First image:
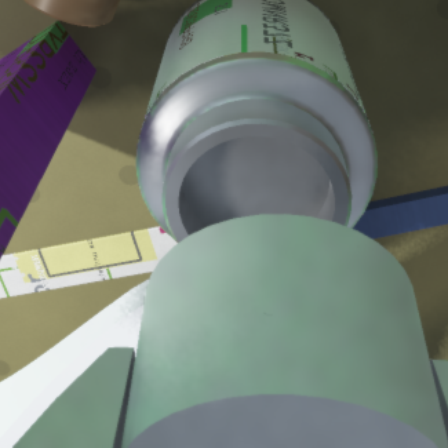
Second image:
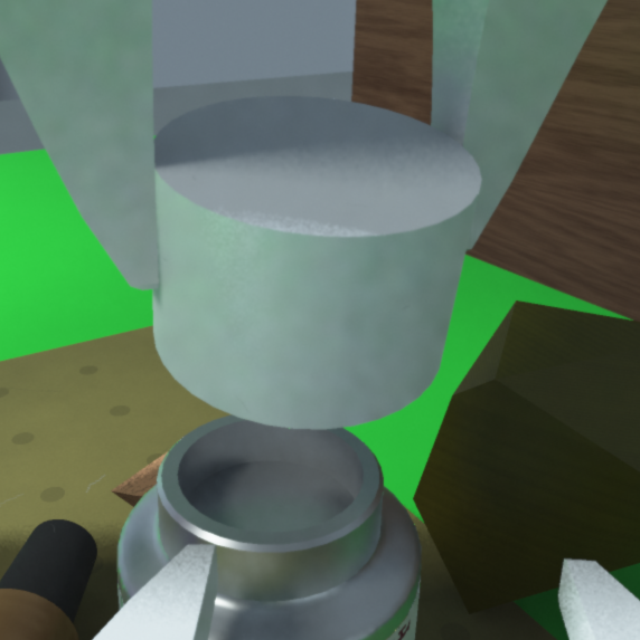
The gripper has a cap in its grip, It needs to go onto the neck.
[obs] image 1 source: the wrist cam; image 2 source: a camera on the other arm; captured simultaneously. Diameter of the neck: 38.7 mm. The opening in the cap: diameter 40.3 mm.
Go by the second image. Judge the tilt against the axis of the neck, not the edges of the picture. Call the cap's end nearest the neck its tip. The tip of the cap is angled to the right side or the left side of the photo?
It is angled to the left side.

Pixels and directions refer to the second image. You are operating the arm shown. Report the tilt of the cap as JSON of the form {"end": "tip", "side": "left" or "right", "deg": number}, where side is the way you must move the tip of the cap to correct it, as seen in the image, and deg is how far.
{"end": "tip", "side": "right", "deg": 3}
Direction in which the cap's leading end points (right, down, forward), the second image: [-0.08, 0.85, 0.51]
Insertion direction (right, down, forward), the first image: [0.07, -0.38, 0.92]
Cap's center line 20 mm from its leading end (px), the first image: (281, 422)
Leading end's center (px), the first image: (277, 309)
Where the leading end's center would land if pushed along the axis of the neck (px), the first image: (272, 218)
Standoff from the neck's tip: 27.6 mm
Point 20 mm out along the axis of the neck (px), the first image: (257, 267)

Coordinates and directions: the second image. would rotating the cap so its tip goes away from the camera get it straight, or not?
no

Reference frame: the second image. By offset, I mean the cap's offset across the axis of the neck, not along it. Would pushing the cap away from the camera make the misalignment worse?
No

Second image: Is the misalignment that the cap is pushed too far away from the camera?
No
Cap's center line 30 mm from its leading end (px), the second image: (316, 154)
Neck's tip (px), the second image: (270, 469)
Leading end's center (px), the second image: (298, 328)

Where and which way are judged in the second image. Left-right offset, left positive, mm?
-4.1 mm

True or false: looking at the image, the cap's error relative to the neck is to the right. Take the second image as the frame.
True
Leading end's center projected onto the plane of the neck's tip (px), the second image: (294, 475)
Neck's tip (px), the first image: (256, 205)

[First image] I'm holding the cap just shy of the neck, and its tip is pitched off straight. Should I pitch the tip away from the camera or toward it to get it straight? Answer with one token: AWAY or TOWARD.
AWAY

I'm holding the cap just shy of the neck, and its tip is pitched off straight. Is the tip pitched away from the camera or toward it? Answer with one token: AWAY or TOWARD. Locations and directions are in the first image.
TOWARD
